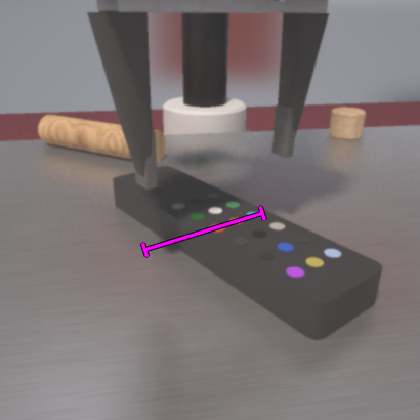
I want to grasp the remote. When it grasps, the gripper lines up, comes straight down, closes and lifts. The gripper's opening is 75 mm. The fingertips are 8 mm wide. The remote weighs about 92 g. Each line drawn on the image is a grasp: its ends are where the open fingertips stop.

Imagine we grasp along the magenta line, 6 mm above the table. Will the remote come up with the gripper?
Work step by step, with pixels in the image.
Open fingertips: [144, 249] and [262, 213]
Way in: clear.
The fingers overlap it by 12 mm from their tips.
Width at the pads: 42 mm
Once gripped, the pads press on it about 5° from head-on.
Weight: about 92 g
Center of mass: [220, 228], 6 mm horizontally from the middle of where it's gripped
The pads can hold that.
Answer: Yes.
